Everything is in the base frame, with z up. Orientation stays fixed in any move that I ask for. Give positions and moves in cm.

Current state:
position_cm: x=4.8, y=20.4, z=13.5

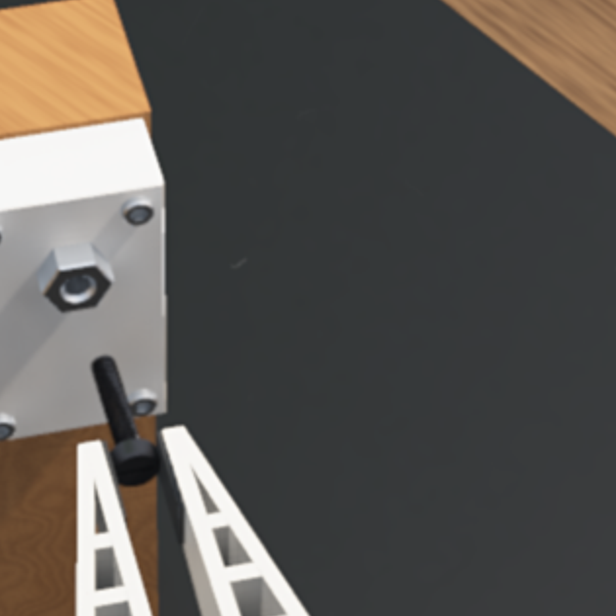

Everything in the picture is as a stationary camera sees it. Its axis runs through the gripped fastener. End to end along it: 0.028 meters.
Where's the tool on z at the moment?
13.5 cm
